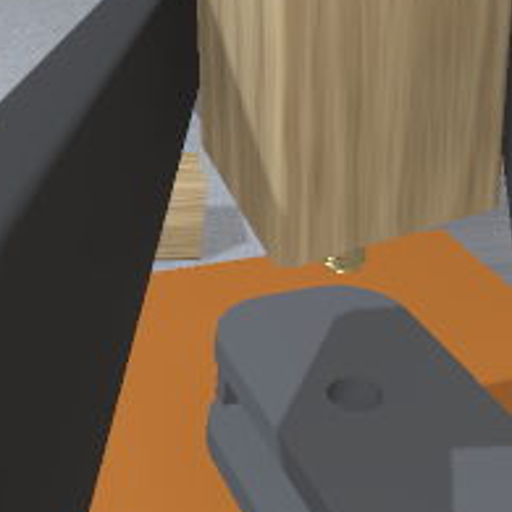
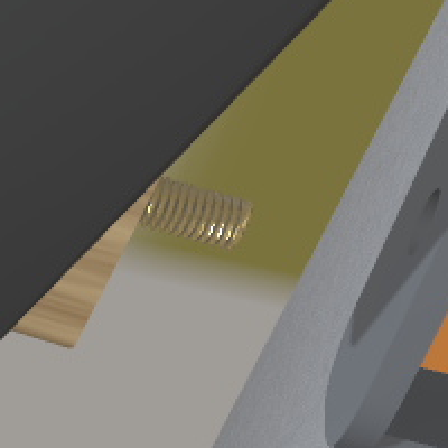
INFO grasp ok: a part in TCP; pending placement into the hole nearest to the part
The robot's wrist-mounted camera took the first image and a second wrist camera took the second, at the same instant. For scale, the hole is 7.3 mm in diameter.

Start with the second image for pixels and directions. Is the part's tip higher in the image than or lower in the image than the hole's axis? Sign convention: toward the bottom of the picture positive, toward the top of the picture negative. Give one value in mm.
4
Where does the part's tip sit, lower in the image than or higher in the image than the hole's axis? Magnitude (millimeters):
Lower, 4 mm
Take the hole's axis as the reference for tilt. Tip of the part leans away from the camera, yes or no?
Yes
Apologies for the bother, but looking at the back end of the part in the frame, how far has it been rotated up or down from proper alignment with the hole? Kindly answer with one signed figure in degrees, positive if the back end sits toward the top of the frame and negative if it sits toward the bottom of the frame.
+4°
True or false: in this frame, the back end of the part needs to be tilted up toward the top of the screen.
False
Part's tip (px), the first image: (343, 259)
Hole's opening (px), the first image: (355, 393)
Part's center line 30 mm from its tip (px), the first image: (346, 50)
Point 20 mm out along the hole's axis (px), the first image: (373, 250)
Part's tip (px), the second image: (239, 226)
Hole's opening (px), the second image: (423, 222)
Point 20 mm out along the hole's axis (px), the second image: (224, 182)
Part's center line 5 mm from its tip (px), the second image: (194, 213)
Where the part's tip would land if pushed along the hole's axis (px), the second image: (408, 261)
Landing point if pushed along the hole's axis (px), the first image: (329, 379)
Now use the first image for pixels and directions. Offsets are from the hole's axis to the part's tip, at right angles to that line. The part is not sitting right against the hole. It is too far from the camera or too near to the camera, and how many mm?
Too far from the camera, by 2 mm.
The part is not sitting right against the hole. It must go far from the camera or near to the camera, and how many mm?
Near to the camera, by 2 mm.
